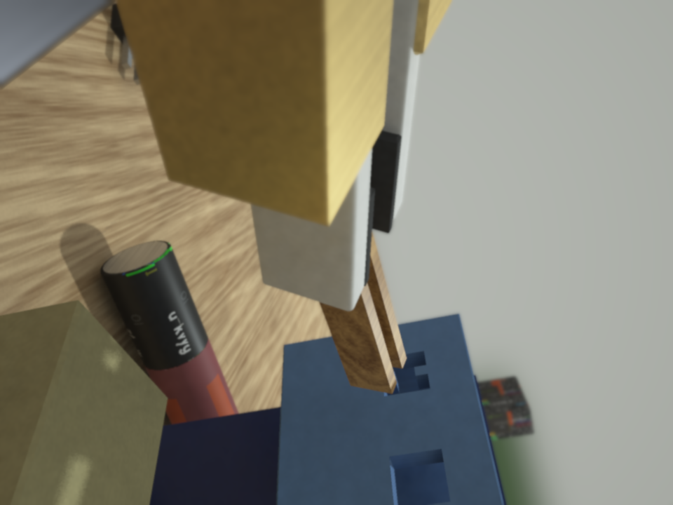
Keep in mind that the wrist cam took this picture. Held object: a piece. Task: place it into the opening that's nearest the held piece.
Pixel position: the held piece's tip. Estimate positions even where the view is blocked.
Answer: (378, 371)
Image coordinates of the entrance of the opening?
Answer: (404, 373)
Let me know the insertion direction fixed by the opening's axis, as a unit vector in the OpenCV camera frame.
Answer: [0.24, 0.70, 0.67]
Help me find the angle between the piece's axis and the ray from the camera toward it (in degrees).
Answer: 40.1°
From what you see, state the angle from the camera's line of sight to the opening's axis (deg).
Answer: 34.9°
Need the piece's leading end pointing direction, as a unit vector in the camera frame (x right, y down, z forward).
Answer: [0.25, 0.75, 0.61]
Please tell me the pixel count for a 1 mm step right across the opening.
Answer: 4.8
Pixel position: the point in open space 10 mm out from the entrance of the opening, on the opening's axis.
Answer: (396, 344)
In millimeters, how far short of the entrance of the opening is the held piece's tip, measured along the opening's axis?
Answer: 11.7 mm
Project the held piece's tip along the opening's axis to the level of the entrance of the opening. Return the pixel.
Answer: (390, 404)
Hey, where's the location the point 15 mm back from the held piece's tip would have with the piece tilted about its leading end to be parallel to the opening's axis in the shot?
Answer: (361, 321)
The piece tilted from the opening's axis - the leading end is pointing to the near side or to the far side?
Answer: near side
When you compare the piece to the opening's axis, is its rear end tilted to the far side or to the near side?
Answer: far side
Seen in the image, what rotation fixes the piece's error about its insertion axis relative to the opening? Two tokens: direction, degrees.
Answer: anticlockwise 23.9
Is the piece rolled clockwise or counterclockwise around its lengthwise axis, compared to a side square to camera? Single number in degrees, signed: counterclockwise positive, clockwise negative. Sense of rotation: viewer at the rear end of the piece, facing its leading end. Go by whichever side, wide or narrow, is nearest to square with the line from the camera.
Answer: -34.2
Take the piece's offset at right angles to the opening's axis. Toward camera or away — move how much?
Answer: 6.2 mm away from the camera.
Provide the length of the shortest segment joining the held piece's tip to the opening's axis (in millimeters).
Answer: 7.8 mm
